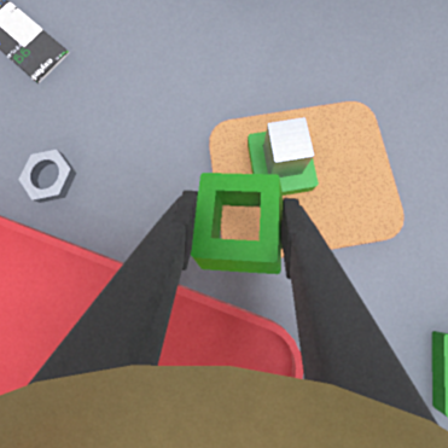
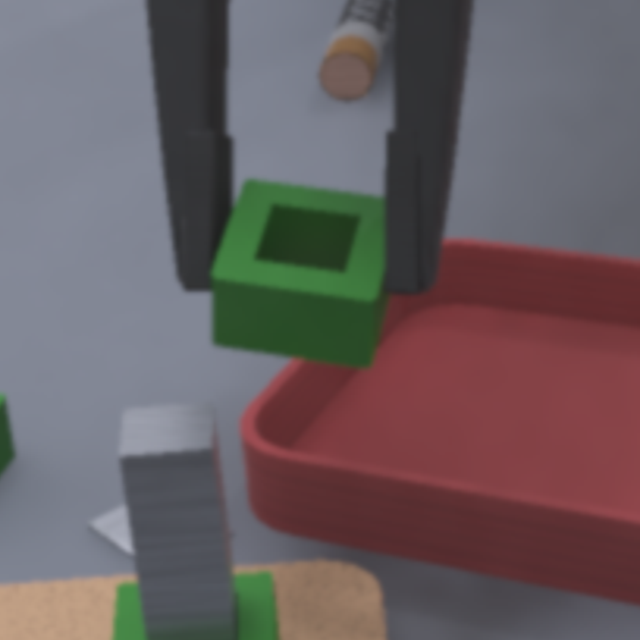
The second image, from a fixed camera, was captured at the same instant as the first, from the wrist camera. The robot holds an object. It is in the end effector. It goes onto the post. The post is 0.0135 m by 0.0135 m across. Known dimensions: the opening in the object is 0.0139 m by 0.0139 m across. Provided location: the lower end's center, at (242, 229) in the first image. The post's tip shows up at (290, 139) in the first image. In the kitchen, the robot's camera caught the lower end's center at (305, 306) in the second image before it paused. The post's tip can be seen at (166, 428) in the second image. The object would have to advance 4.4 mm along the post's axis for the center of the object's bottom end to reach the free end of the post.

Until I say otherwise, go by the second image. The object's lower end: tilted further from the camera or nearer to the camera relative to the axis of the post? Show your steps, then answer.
If it were straight, the object would be seen about 63° from end-on
It's seen about 49° from end-on
Its rear end leans 63 - 49 = 14° nearer to the camera, so its lower end points further from the camera
=> further
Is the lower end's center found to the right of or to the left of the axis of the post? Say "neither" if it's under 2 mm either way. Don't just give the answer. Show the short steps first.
Lower end at (305, 306), post at (166, 428)
Gap along the axis ≈ 4.4 mm
Pushed straight on, it lands at (308, 331)
Its miss has a component of 151.5 px to the right
Scale that way ≈ 6.62 px/mm
Offset = 151.5 / 6.62 = 22.9 mm
=> right
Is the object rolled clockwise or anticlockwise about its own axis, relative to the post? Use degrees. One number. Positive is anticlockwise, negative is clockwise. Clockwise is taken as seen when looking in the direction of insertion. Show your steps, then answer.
Across its lower end, its midline runs from (227, 295) to (385, 318)
Matched to the post, that would run from (225, 306) to (386, 306)
So it's rolled about 13° clockwise
=> -13
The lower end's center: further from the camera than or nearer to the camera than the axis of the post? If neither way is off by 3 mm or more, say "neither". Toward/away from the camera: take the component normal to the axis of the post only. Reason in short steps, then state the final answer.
The second image: lower end at (305, 306), post at (166, 428)
The first image: lower end at (242, 229), post at (290, 139)
Let g be the gap along the axis, d the offset away from the second image's camera, and s the offset to the right in the second image
s ≈ 22.9 mm
In the second image it looks 15.9 mm out along the axis: 0.87 g + 0.5 d - 0.02 s = 15.9
In the first image it looks -31.5 mm out along the axis: 0.25 g - 0.77 d - 0.58 s = -31.5
Solving: g = 4.4 mm, d = 25.1 mm
=> further
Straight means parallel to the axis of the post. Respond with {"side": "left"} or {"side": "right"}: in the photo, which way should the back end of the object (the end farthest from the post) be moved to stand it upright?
{"side": "left"}
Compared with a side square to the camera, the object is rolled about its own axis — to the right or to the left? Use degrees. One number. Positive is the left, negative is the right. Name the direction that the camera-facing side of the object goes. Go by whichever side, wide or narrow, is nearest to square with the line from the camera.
10
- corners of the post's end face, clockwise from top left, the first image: (267, 123), (305, 117), (313, 155), (275, 161)
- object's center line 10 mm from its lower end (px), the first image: (238, 218)
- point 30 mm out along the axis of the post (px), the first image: (300, 115)
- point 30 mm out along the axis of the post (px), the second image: (142, 244)
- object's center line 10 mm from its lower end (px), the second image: (307, 256)
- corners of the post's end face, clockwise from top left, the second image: (123, 409), (213, 401), (212, 448), (119, 456)
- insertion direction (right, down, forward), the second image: [0.12, 0.90, 0.42]
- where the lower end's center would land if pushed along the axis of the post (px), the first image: (242, 230)
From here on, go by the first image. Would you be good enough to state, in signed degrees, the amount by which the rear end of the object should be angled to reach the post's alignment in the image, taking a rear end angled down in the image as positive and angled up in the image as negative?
+13°
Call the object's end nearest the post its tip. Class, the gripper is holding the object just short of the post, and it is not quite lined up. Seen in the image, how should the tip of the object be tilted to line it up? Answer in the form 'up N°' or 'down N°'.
up 13°
